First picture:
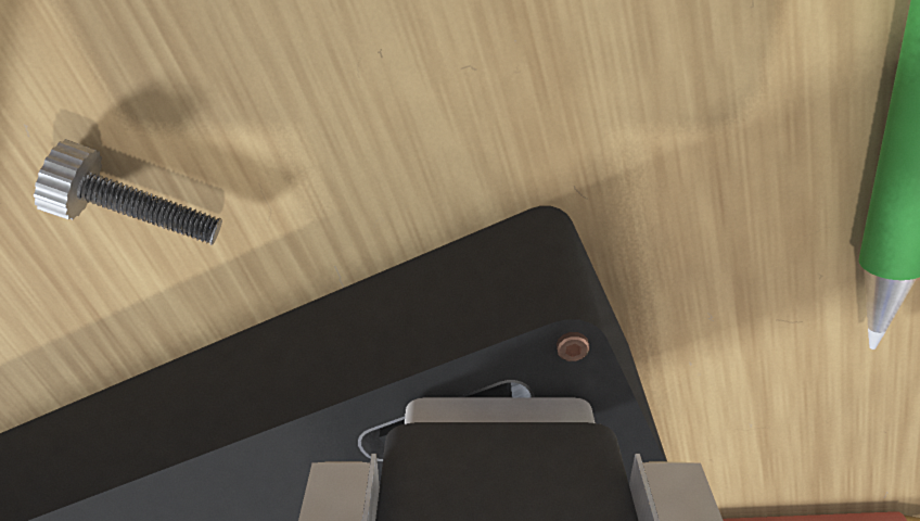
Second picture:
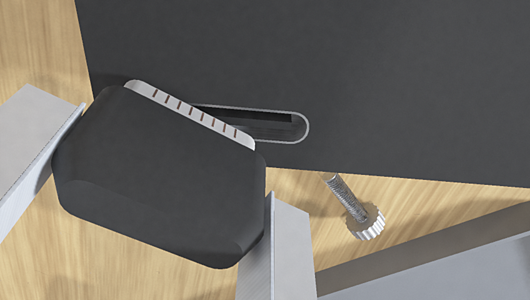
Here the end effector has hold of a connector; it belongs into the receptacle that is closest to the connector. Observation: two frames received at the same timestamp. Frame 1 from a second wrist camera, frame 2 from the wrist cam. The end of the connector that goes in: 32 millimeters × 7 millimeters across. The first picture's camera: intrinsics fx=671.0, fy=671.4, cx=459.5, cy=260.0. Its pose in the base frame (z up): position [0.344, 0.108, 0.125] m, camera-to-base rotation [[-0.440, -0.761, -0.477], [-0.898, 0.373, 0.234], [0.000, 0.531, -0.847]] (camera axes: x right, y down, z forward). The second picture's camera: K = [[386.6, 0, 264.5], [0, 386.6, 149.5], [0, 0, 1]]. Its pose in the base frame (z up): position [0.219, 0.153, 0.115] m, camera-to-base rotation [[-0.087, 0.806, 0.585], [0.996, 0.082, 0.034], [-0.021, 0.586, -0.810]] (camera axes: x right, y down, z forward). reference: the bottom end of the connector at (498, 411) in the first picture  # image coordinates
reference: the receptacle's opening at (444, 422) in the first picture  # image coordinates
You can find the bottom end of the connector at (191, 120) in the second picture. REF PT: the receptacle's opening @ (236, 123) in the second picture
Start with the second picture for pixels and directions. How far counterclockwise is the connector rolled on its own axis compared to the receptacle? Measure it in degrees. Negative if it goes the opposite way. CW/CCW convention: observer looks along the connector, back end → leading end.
-26.1

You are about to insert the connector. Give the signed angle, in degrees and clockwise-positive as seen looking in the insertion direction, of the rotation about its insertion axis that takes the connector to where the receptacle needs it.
-26.1°

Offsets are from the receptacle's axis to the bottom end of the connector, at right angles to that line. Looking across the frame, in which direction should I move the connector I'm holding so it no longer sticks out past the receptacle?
To the right.

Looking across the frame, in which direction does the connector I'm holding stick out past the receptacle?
To the left.
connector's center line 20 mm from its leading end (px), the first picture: (505, 510)
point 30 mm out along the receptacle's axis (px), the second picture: (222, 217)
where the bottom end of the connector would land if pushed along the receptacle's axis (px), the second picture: (192, 117)
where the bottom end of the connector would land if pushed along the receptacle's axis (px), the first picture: (498, 406)

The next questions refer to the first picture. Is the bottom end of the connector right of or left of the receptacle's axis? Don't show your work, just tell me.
right

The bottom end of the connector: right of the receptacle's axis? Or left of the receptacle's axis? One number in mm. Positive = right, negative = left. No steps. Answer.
9.5
